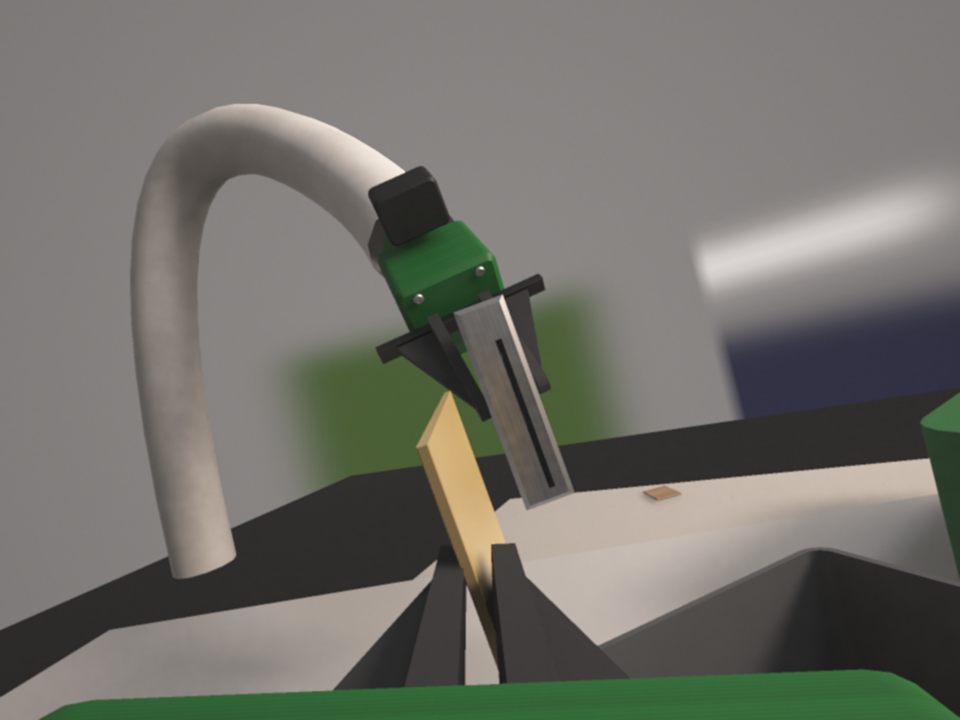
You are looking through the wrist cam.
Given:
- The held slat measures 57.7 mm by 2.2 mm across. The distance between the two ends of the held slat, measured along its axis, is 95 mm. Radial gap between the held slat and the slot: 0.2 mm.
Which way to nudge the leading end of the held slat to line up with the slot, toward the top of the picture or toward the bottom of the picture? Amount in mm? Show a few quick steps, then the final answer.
Tip at (474, 466), slot at (525, 413)
Gap along the axis ≈ 3.8 mm
Pushed straight in, it lands at (474, 464)
Its miss has a component of 50.4 px toward the bottom of the picture
Scale that way ≈ 2.71 px/mm
Offset = 50.4 / 2.71 = 18.6 mm
So: Up, 18.6 mm
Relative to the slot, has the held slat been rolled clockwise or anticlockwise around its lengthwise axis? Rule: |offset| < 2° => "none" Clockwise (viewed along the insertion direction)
none
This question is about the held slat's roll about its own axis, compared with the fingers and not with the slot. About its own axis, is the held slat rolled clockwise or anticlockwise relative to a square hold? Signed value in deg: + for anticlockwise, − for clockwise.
18
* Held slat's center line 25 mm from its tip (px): (475, 486)
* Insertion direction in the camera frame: [-0.02, -0.04, 1.00]
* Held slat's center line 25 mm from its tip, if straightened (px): (475, 486)
